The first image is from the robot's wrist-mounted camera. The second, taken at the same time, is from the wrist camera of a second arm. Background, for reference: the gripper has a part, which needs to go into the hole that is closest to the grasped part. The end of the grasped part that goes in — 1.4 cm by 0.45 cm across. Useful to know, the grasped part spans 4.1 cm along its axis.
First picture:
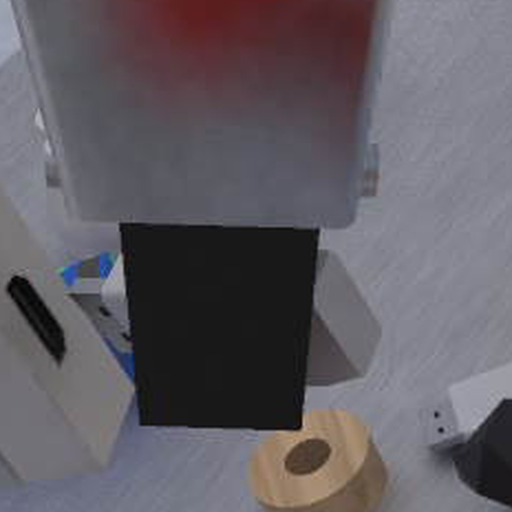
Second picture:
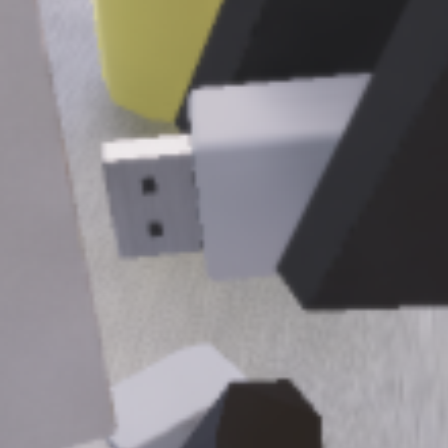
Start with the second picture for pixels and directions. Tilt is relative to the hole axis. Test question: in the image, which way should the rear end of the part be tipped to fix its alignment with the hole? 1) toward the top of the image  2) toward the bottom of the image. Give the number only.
1

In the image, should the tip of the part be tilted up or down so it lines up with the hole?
down

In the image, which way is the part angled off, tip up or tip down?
Tip up

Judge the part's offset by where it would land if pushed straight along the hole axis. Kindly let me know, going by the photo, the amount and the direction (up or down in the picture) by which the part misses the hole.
Down, 1 mm

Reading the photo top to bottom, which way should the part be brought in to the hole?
Toward the top

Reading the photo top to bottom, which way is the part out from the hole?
Toward the bottom

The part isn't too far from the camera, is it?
Yes, it is.

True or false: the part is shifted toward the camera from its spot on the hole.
False

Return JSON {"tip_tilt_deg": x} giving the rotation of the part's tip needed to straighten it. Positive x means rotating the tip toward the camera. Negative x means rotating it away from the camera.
{"tip_tilt_deg": 11.3}
